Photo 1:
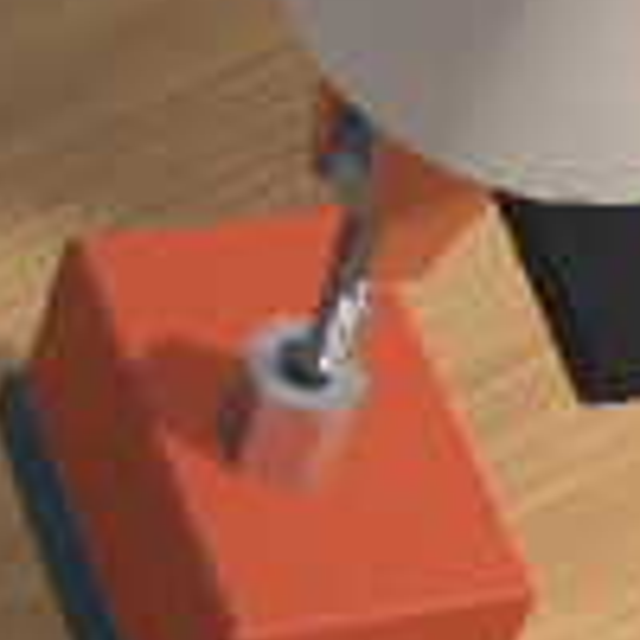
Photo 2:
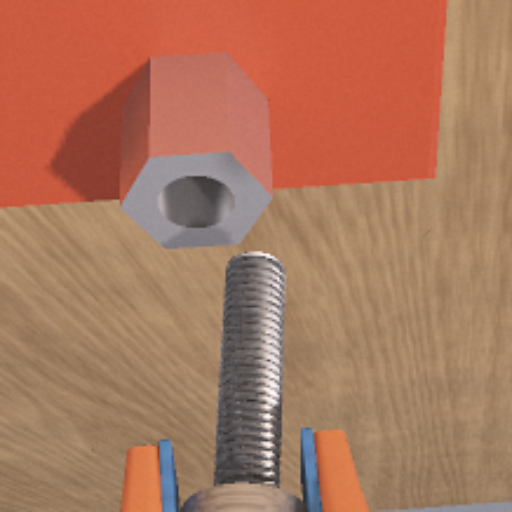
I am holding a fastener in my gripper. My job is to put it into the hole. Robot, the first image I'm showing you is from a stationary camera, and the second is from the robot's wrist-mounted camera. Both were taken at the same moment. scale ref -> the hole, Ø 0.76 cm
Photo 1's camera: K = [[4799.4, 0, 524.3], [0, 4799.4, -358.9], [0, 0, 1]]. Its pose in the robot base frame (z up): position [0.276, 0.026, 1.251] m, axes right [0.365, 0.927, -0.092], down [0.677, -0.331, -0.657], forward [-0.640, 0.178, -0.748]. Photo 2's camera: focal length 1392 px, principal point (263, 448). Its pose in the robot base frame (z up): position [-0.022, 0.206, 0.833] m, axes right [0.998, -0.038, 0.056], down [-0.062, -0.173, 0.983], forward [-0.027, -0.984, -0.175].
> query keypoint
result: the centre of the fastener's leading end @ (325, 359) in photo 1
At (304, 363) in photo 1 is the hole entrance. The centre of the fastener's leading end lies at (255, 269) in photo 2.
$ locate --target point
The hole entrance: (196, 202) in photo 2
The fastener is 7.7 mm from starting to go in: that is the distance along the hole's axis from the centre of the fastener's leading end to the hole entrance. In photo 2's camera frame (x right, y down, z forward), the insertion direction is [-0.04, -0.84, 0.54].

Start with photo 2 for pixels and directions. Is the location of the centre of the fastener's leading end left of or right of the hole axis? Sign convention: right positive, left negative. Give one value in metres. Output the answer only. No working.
+0.0057

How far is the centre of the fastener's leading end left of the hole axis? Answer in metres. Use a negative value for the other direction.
-0.0057

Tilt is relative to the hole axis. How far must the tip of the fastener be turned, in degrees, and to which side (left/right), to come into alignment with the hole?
3.8 degrees, left

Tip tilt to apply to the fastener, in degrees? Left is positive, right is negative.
+3.8°

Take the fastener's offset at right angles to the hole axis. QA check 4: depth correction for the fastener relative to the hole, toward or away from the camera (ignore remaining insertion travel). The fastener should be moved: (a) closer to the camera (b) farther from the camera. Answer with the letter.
a

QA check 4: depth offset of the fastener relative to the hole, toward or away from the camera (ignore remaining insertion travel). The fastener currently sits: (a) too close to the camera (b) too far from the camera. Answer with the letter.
b

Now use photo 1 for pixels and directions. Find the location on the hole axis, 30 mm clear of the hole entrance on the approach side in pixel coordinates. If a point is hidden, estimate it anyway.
(370, 191)

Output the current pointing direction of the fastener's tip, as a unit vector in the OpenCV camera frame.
[-0.24, 0.78, 0.58]

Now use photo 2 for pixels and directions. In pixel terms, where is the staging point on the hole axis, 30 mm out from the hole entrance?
(200, 456)

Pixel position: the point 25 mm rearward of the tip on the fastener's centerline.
(246, 490)

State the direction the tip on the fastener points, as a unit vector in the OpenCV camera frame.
[0.03, -0.85, 0.53]

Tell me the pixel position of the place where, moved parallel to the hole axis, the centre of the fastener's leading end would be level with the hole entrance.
(252, 209)

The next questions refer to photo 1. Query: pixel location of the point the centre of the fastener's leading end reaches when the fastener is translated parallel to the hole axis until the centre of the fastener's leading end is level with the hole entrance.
(308, 403)

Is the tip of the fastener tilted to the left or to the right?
The tip is tilted to the right.

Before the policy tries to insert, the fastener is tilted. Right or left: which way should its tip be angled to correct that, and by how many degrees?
Left, 2.8 degrees

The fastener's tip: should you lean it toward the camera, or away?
away

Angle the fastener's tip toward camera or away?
away
